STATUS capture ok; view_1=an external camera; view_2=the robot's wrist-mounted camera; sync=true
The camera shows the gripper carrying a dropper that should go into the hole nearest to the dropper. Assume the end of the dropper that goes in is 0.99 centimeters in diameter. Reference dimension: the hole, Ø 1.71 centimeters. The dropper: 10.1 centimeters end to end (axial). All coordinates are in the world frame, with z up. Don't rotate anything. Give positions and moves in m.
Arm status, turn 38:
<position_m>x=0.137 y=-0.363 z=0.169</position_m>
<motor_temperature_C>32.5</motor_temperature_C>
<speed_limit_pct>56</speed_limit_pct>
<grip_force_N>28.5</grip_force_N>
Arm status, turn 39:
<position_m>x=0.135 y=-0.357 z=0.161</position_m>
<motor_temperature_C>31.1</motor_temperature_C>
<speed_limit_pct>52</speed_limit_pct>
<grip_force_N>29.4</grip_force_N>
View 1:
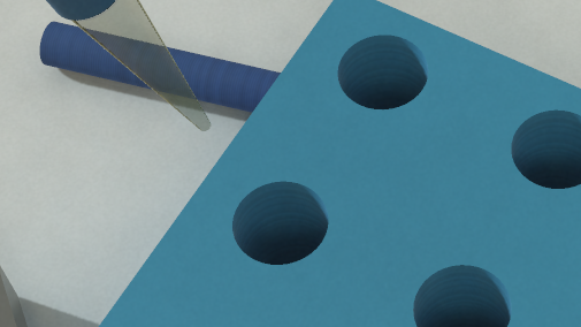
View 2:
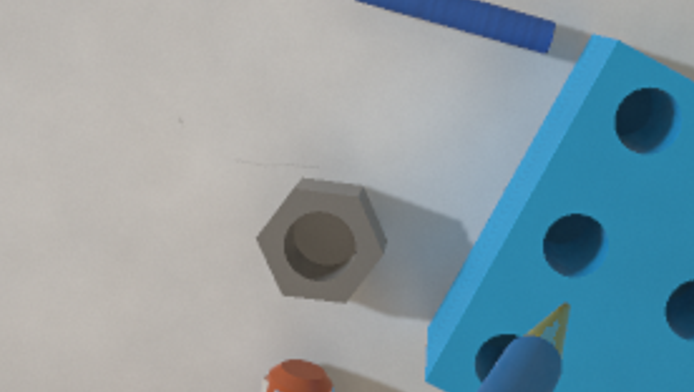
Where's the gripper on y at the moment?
-0.357 m
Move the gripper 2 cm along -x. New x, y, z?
x=0.115 y=-0.357 z=0.161
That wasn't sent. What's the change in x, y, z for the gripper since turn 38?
x=-0.002 y=0.006 z=-0.008
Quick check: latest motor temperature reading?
31.1 C
